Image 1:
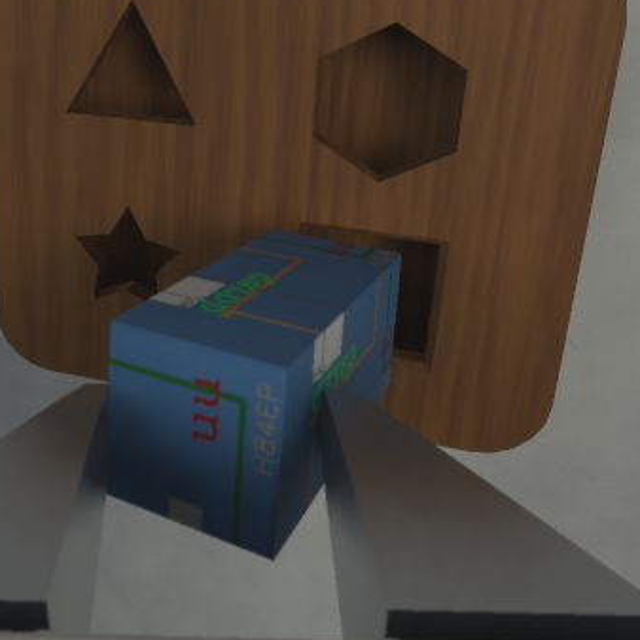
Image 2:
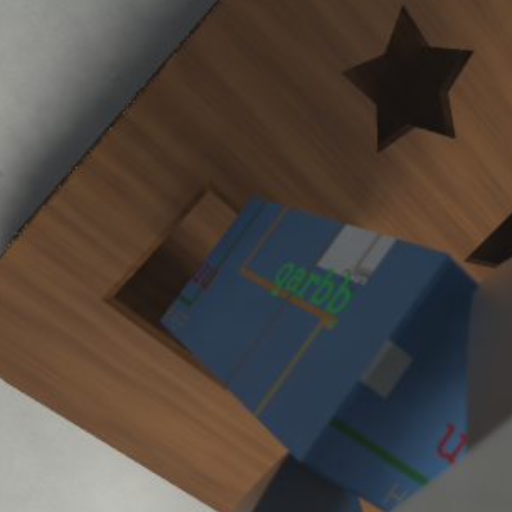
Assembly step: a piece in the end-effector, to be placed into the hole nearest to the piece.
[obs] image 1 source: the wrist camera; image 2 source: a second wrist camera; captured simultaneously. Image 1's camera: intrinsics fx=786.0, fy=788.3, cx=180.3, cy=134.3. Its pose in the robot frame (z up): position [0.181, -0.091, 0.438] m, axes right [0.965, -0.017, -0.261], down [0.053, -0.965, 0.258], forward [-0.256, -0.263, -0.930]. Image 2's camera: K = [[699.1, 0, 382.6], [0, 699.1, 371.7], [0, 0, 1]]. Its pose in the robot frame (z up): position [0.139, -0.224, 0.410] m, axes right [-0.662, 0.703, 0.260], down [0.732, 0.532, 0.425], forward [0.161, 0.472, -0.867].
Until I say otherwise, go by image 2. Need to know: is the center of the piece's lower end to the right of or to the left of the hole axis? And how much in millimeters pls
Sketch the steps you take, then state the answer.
Leading end at [262, 300], hole at [218, 292]
Gap along the axis ≈ 14.8 mm
Pushed straight in, it lands at [255, 279]
Its miss has a component of 39.1 px to the right
Scale that way ≈ 4.34 px/mm
Offset = 39.1 / 4.34 = 9.0 mm
Answer: right, 9.0 mm
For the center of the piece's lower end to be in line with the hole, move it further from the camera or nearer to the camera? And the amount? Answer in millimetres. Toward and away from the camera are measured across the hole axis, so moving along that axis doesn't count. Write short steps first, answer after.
Image 2: leading end at [262, 300], hole at [218, 292]
Image 1: leading end at [330, 304], hole at [365, 297]
Let g be the gap along the axis, d the offset away from image 2's camera, and s the offset to the right in image 2
s ≈ 9.0 mm
In image 2 it looks 3.0 mm out along the axis: 0.33 g + 0.94 d - 0.08 s = 3.0
In image 1 it looks 2.6 mm out along the axis: 0.45 g - 0.72 d - 0.53 s = 2.6
Solving: g = 14.5 mm, d = -1.1 mm
Answer: further, 1.1 mm
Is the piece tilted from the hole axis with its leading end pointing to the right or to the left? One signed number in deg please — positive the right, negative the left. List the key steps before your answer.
Leading end at [262, 300]
50 mm back along its center line: [375, 370]
If it were straight, that would be at [297, 409]
The difference has a component of 85.5 px to the right
At about 6.38 px/mm, that's 85.5 / 6.38 = 13.4 mm
Its rear end leans asin(13.4 / 50) = 16° that way, so its leading end points to the left
Answer: -16
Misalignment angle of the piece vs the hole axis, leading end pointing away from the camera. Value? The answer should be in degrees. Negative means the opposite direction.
3
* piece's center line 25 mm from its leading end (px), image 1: [291, 339]
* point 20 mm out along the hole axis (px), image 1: [361, 336]
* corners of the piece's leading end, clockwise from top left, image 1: [275, 231], [399, 254], [387, 380], [267, 348]
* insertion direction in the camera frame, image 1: [0.26, -0.26, 0.93]
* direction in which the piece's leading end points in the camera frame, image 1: [0.48, -0.11, 0.87]
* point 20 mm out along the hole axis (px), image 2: [223, 323]
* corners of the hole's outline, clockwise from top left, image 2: [209, 191], [316, 286], [225, 381], [112, 299]
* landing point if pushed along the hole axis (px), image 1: [335, 277]
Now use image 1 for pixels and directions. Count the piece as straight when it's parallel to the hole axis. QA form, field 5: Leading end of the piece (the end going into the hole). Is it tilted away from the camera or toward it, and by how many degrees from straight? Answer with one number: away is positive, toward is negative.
6°
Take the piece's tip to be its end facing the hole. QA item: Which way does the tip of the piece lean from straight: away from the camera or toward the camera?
The tip leans 6° away from the camera.
